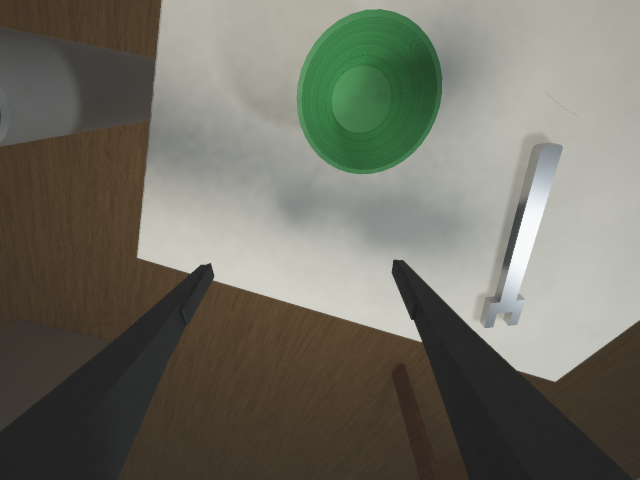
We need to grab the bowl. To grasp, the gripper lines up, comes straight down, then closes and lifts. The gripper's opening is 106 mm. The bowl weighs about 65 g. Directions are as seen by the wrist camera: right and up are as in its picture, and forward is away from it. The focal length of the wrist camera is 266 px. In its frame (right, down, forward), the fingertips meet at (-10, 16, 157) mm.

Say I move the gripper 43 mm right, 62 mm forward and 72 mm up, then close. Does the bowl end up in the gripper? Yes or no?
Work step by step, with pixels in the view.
Open fingertips: (295, 173) and (423, 171)
Their height above the table: 26 mm
Way in: clear.
The fingers overlap it by 13 mm from their tips.
They only catch its edge, so the first finger pushes it aside.
Answer: No
